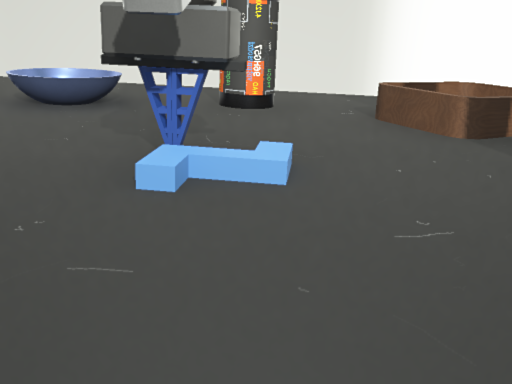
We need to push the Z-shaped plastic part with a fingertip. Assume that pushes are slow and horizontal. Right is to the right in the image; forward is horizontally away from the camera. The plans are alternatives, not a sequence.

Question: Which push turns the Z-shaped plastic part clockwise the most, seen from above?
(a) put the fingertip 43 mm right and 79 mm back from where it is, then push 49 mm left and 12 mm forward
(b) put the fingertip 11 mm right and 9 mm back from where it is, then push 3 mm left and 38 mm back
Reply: (a)

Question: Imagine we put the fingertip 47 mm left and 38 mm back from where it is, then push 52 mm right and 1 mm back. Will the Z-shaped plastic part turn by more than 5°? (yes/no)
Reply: no

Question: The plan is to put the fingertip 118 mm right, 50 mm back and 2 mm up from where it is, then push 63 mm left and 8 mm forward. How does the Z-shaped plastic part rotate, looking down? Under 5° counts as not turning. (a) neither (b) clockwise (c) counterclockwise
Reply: a

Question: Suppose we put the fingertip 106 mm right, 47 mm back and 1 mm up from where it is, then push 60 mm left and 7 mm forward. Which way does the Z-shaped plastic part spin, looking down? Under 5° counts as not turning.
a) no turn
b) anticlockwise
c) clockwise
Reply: a

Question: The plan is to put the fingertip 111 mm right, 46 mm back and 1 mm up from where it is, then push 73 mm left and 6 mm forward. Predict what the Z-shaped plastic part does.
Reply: It slides along with almost no turn.

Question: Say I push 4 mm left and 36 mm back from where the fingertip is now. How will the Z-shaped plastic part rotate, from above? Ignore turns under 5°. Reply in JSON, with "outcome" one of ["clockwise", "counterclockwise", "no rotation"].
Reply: {"outcome": "counterclockwise"}
